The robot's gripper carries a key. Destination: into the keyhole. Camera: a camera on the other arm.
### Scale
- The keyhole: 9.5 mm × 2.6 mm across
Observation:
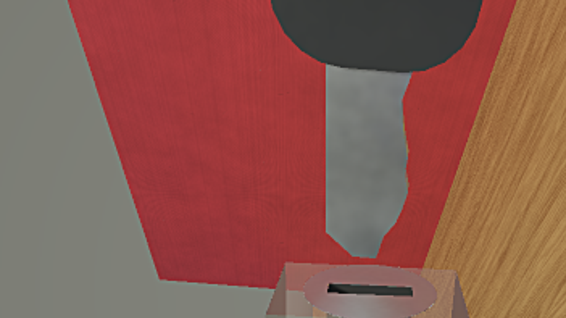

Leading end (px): (365, 252)
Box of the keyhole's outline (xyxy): [326, 283, 413, 297]
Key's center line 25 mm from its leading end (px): (374, 29)
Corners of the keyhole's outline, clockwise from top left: (328, 283), (412, 287), (413, 297), (326, 293)
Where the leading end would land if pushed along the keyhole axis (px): (364, 272)

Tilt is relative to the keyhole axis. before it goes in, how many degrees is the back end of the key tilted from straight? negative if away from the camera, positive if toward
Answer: +11.3°

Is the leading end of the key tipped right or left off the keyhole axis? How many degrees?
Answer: Left, 0.3°

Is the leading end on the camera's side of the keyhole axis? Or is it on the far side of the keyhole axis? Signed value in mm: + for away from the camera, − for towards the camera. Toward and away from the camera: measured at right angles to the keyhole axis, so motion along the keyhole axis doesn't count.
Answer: 5.1

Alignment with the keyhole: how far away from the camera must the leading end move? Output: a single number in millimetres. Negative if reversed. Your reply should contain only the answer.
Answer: -5.1
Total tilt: 11.3°
